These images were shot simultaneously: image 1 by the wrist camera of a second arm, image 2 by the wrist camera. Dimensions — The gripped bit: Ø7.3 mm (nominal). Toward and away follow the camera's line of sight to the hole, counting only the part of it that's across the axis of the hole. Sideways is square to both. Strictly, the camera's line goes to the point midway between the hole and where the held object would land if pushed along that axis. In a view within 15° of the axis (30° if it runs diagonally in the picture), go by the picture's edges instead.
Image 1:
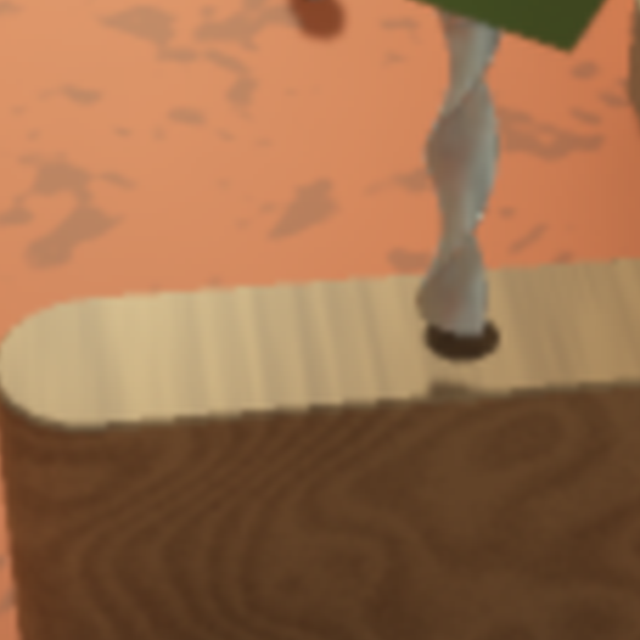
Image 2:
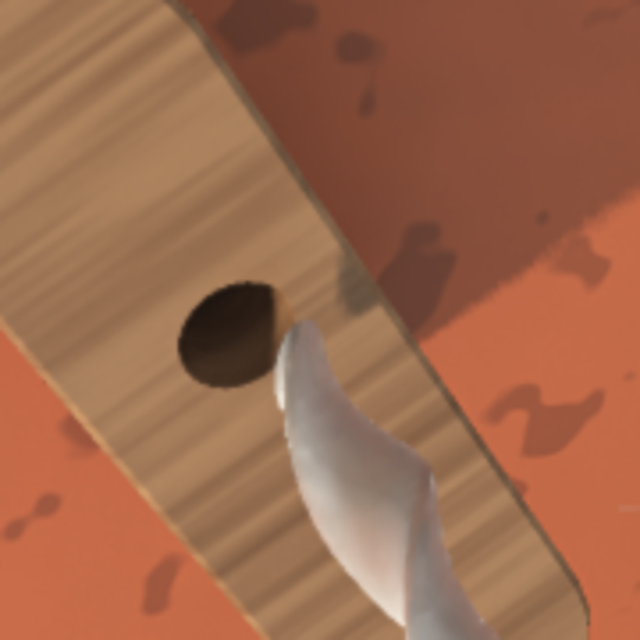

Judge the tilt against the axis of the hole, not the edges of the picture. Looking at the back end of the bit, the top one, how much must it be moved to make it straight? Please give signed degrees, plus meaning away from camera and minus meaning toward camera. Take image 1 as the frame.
-2°
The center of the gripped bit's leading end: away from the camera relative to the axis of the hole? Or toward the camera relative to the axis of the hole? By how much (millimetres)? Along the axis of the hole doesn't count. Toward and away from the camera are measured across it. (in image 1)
2.4 mm toward
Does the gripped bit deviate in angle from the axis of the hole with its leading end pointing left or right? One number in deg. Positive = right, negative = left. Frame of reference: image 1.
-1
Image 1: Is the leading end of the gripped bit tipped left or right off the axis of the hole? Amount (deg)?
1 degree left
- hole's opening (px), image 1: [461, 336]
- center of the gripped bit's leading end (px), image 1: [450, 321]
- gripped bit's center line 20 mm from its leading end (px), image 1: [460, 158]
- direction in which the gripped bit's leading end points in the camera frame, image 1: [-0.08, 0.80, 0.60]
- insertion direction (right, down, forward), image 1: [-0.06, 0.78, 0.62]
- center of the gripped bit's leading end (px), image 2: [300, 369]
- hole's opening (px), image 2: [237, 335]
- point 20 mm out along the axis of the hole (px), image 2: [363, 549]
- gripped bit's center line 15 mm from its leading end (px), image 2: [392, 530]
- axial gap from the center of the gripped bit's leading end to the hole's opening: 4.1 mm
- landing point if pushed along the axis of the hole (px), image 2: [276, 331]
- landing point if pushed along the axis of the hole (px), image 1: [449, 351]
